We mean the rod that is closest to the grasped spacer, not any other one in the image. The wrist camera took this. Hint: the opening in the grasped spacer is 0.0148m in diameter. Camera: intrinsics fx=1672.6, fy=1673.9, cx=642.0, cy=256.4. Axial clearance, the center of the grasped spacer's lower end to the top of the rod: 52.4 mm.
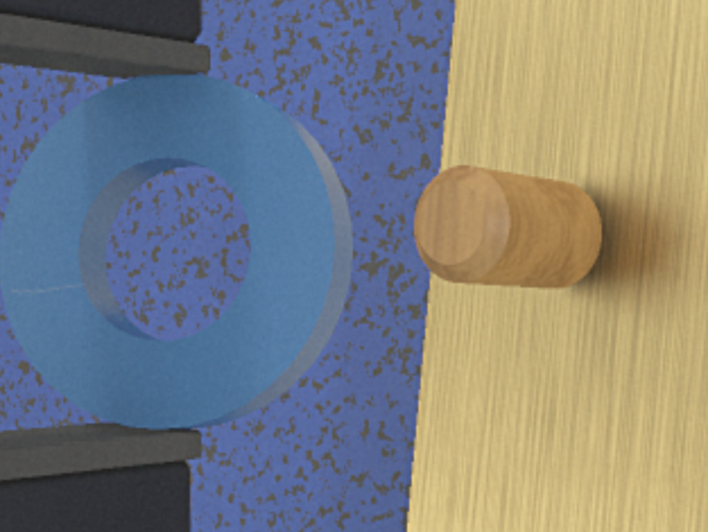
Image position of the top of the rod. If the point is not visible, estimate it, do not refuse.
(450, 222)

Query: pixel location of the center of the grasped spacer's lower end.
(188, 254)

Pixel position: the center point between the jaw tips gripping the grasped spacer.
(164, 251)

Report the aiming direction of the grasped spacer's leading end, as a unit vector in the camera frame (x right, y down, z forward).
[0.17, 0.10, 0.98]

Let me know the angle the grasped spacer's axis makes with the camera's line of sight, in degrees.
26

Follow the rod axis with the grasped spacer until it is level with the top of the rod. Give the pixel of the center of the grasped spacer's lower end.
(538, 279)

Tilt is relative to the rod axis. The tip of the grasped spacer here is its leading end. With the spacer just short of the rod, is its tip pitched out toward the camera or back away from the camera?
Back away from the camera

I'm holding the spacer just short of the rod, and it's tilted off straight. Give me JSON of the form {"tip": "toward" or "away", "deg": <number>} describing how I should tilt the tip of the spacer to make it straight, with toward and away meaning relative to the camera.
{"tip": "toward", "deg": 20}

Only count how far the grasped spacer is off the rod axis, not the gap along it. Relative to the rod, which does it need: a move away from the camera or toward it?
away
